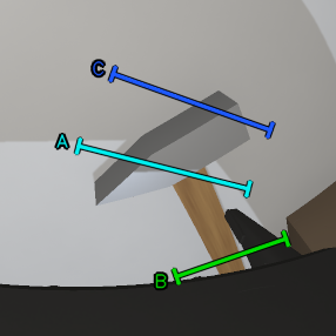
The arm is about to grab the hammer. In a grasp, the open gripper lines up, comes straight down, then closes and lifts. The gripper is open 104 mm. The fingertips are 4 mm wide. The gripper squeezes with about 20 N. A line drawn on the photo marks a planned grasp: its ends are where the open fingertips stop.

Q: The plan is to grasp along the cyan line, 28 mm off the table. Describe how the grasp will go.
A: The fingers miss it, and close on air.
